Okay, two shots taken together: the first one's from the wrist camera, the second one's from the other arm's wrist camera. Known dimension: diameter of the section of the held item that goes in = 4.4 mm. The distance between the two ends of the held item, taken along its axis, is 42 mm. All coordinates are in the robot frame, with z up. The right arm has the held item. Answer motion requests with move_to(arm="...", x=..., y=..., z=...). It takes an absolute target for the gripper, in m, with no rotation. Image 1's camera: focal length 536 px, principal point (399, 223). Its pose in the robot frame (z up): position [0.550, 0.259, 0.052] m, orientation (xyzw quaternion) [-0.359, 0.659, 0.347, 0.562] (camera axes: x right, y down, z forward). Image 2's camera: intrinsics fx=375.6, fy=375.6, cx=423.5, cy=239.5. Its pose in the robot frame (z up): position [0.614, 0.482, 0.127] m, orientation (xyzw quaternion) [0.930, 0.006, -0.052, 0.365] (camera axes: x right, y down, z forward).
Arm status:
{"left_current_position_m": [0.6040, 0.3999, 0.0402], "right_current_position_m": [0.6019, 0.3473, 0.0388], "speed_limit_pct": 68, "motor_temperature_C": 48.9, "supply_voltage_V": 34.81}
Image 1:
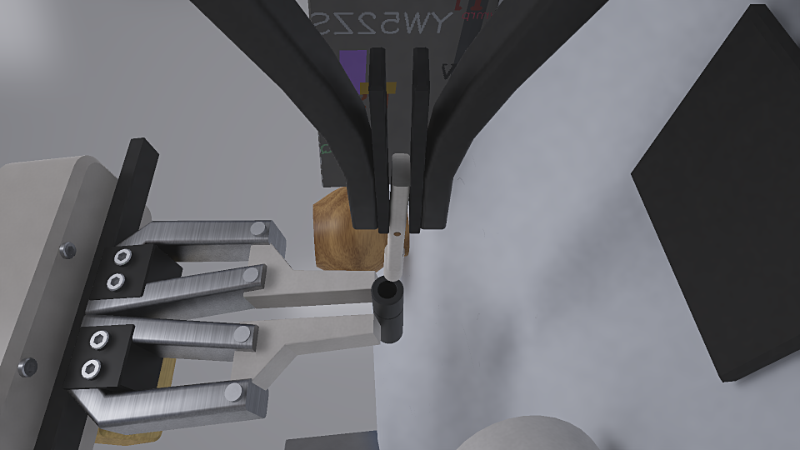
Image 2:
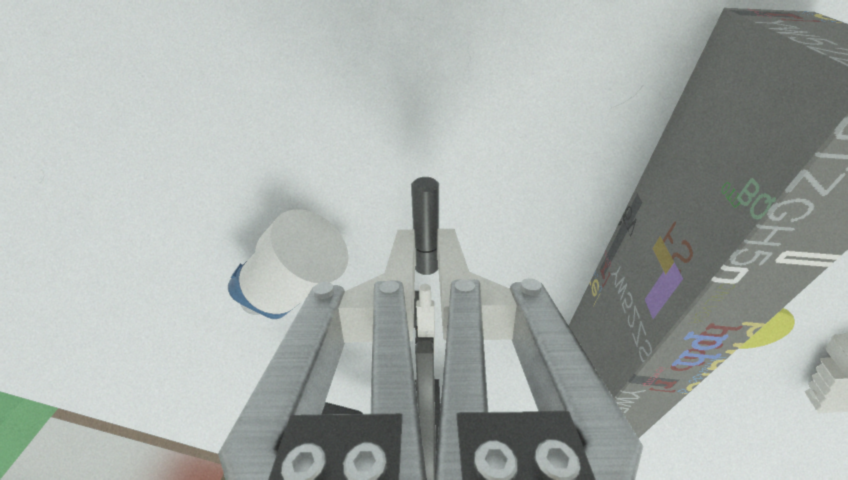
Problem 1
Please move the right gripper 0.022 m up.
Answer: move_to(arm="right", x=0.6019, y=0.3473, z=0.0608)
